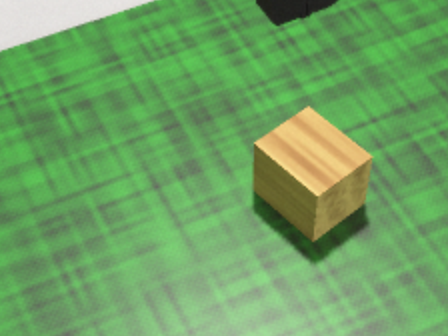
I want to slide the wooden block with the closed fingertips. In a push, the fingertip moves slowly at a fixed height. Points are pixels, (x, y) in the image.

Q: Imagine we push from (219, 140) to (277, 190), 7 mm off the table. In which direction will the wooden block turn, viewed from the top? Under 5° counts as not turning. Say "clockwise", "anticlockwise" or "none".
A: anticlockwise
